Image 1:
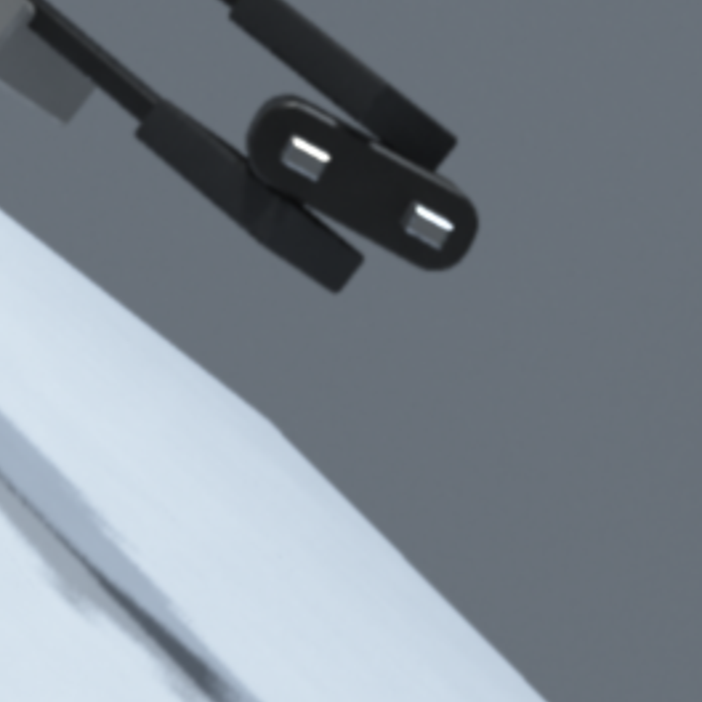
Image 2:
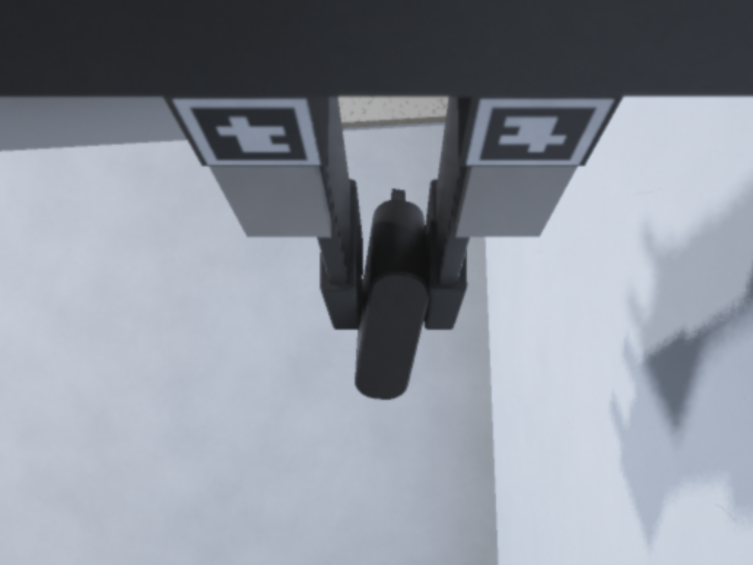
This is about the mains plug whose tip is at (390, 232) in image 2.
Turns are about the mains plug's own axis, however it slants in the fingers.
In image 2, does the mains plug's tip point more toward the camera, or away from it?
Away

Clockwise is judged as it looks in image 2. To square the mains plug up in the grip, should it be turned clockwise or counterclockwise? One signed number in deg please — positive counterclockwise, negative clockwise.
9

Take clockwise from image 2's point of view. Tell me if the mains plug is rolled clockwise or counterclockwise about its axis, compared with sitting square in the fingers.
Clockwise
